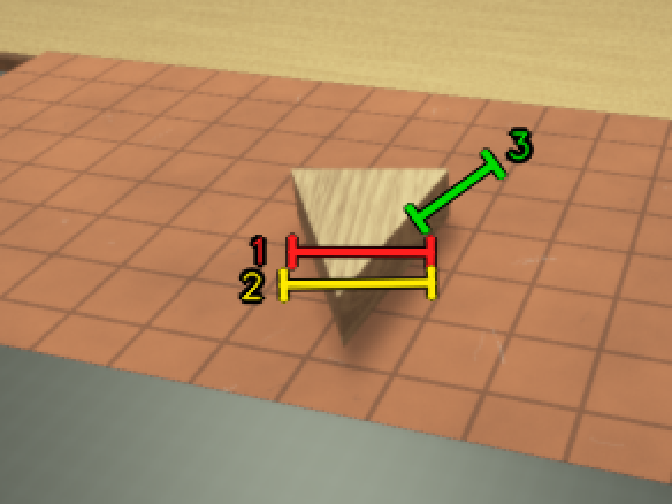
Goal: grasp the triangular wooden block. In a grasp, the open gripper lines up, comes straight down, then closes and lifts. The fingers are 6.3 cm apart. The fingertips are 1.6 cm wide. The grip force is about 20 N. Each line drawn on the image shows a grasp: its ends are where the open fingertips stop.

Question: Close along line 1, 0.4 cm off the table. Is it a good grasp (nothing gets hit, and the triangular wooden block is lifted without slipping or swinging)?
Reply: Yes
